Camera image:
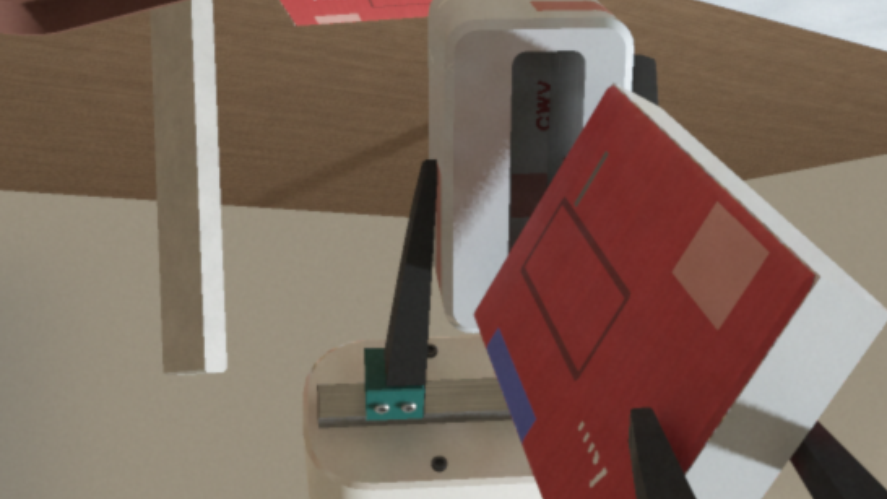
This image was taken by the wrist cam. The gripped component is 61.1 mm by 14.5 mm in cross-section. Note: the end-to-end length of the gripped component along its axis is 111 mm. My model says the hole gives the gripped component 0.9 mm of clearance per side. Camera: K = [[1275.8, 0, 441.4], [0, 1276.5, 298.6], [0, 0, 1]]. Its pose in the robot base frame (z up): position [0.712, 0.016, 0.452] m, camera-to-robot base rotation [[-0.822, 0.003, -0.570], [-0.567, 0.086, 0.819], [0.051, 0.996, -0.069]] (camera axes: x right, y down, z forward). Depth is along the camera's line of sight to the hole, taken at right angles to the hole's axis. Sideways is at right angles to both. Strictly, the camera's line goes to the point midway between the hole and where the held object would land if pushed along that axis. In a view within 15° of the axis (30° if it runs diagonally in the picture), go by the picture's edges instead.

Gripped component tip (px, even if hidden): (564, 215)
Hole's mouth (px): (544, 189)
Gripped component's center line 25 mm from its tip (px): (591, 256)
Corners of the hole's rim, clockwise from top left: (512, 51), (586, 50), (574, 315), (506, 317)
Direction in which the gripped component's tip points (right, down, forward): [-0.13, -0.39, 0.91]
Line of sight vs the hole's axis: 20.7°
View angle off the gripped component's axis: 23.2°
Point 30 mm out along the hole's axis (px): (568, 235)
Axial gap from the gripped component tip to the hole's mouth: 8 mm
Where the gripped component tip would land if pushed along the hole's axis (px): (558, 204)
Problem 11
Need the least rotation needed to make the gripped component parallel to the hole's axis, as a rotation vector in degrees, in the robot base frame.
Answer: [-1, 1, 2]
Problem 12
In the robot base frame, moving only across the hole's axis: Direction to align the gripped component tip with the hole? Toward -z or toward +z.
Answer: -z
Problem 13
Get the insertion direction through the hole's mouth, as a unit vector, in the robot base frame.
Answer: [-0.45, 0.77, -0.46]
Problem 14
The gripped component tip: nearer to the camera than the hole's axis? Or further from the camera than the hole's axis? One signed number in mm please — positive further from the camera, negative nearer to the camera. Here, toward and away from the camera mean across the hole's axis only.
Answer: 5
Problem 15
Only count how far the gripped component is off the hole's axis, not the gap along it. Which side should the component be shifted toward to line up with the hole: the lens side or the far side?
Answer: the lens side
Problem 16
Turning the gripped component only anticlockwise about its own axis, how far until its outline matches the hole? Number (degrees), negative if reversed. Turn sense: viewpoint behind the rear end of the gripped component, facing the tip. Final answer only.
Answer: 29.1
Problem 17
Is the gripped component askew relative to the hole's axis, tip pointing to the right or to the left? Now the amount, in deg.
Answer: 2.1° left
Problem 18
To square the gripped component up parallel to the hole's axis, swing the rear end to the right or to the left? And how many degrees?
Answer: 2.1° left
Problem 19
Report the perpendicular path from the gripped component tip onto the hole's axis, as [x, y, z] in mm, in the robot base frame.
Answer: [3.7, 0.2, -3.2]
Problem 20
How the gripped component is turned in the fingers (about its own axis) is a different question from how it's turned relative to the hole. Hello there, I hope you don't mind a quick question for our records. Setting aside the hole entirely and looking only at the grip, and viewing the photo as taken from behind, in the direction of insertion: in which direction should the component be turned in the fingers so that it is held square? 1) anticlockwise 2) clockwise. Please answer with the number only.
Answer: 1
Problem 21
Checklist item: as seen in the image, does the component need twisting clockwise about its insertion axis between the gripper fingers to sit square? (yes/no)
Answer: No
